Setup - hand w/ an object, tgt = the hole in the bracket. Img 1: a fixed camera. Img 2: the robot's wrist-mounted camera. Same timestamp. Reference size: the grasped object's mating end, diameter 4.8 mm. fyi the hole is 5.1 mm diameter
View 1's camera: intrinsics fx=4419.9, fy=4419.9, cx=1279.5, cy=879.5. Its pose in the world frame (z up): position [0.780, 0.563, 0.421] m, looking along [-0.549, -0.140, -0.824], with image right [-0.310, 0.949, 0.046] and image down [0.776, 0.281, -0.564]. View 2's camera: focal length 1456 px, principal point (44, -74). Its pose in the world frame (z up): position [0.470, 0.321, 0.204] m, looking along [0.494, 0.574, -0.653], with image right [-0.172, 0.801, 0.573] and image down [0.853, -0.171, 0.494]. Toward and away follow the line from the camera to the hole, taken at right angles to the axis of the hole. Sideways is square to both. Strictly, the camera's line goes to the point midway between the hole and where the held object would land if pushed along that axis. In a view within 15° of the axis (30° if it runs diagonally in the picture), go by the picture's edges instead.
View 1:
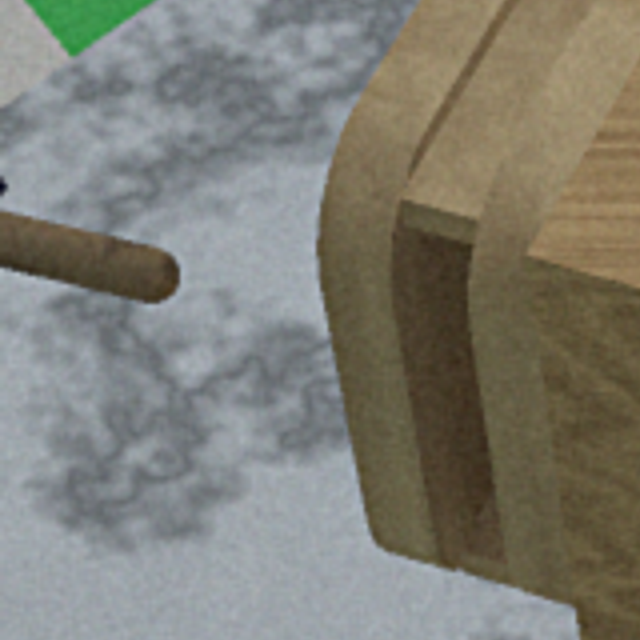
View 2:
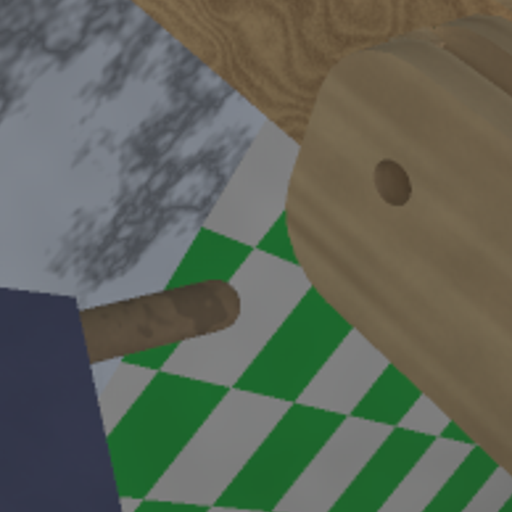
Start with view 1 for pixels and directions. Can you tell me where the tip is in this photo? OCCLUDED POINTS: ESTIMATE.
(175, 280)
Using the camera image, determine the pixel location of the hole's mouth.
(462, 335)
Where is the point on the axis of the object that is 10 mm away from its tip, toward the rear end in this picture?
(73, 256)
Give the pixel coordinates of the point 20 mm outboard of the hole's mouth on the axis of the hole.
(243, 272)
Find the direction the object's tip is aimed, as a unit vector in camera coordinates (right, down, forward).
[0.93, 0.24, -0.27]
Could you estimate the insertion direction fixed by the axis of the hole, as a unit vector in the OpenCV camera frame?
[0.95, 0.28, -0.14]
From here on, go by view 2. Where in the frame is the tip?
(234, 300)
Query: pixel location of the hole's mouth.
(392, 182)
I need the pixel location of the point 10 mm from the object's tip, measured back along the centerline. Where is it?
(150, 321)
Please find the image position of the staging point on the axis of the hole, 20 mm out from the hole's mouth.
(256, 238)
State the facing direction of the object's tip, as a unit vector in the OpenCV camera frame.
[0.86, -0.07, 0.51]
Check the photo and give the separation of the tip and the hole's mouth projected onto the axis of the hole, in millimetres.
24
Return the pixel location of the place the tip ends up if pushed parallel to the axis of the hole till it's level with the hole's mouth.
(395, 229)
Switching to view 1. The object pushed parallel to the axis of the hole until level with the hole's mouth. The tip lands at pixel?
(436, 355)
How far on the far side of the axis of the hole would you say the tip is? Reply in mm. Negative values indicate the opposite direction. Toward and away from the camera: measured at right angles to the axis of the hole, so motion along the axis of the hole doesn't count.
-5
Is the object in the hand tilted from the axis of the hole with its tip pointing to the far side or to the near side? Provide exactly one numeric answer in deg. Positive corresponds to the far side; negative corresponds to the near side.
-7.5
